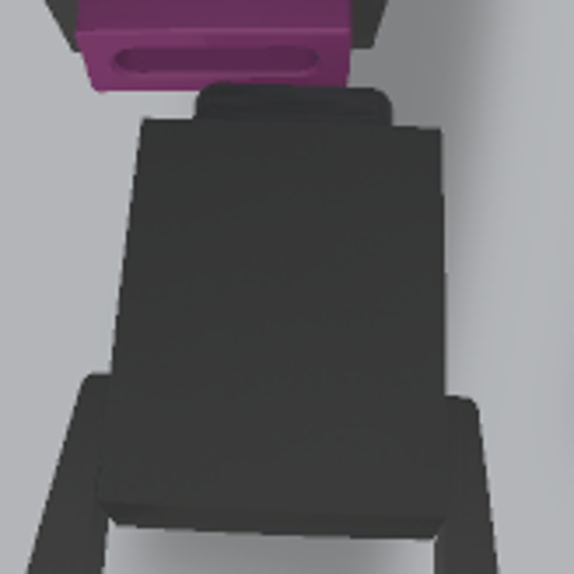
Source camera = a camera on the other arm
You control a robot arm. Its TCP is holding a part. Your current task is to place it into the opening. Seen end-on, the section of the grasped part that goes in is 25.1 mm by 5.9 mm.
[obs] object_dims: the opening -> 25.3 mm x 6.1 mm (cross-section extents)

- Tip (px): x=294, y=97
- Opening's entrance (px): x=215, y=62
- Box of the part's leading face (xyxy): [199, 82, 388, 113]
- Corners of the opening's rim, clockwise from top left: x=112, y=51, x=317, y=49, x=316, y=75, x=119, y=77
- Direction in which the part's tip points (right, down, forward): [0.04, -0.90, 0.43]
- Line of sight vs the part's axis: 55.5°
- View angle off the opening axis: 57.7°
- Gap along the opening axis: 2.2 mm
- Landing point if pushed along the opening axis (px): x=294, y=82

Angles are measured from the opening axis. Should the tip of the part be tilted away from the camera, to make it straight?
No

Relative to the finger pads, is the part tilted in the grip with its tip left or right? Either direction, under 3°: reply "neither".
neither

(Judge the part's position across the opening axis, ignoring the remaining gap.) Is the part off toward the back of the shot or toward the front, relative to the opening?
Toward the back

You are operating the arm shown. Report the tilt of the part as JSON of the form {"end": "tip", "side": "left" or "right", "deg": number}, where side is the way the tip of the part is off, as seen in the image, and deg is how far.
{"end": "tip", "side": "right", "deg": 2.6}

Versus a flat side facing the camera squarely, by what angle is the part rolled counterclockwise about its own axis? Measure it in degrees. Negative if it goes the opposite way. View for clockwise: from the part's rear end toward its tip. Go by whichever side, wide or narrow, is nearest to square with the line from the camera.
2.0
